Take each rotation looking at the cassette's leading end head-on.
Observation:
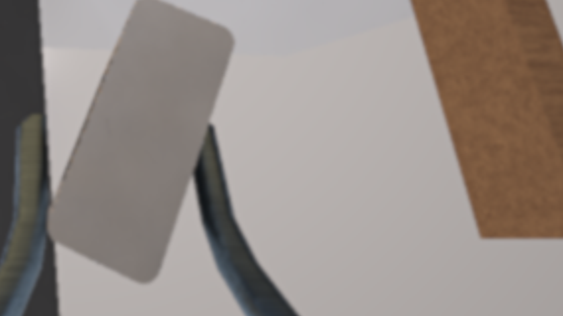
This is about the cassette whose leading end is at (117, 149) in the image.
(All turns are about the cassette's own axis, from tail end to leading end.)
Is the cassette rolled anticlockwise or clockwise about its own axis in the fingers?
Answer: Anticlockwise
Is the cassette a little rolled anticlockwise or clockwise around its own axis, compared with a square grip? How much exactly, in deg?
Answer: 24 deg anticlockwise
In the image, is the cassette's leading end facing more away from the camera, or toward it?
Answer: Away
